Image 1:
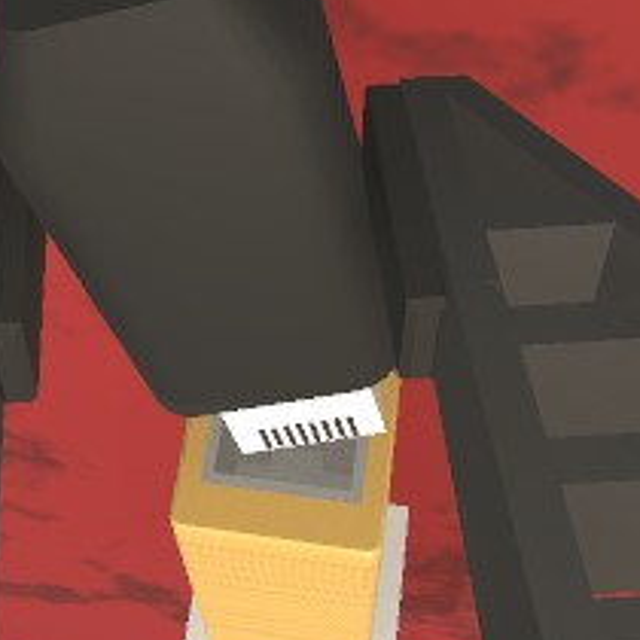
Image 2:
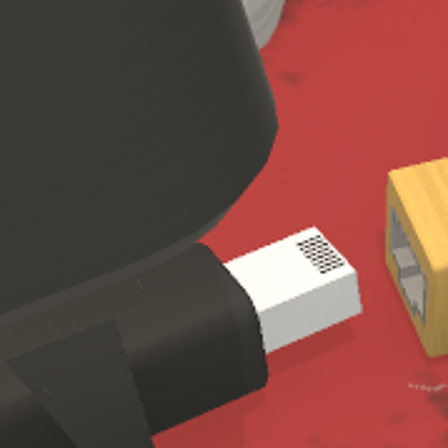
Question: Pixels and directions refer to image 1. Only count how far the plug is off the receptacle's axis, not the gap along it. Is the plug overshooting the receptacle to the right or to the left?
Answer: right

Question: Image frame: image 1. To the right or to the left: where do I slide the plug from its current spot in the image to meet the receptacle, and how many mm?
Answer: To the left, 2.1 mm

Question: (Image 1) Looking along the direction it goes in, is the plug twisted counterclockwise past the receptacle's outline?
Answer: Yes.

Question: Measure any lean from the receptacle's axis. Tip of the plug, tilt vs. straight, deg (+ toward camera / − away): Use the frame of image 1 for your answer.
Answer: 3°

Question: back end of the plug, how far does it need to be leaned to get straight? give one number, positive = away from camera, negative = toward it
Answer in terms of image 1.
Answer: -3°

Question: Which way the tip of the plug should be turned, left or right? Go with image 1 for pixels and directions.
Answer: It should be turned to the left.

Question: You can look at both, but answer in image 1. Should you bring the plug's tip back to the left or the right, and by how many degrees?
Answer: The left, 10°
